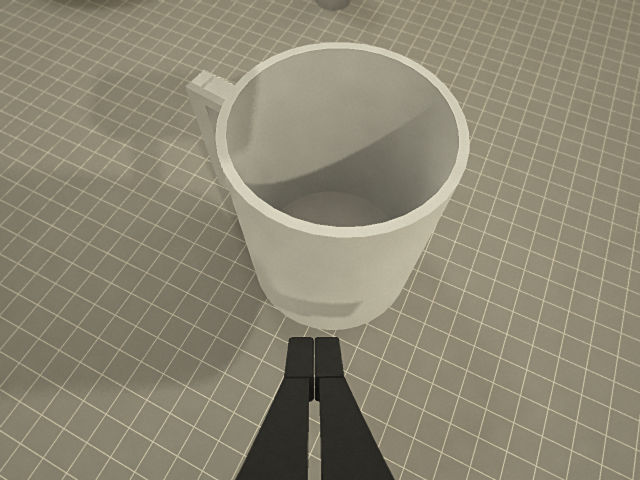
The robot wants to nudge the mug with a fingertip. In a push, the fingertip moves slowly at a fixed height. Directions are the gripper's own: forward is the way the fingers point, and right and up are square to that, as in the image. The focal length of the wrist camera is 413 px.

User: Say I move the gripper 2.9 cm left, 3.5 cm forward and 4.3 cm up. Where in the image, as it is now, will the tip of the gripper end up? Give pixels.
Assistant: [248, 222]

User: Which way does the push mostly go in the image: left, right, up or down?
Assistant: up

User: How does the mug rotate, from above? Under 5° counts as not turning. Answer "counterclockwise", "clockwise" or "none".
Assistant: clockwise

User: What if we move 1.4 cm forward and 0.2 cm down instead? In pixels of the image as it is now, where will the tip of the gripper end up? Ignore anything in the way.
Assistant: [314, 337]

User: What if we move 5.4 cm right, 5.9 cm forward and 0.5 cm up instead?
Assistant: [417, 286]
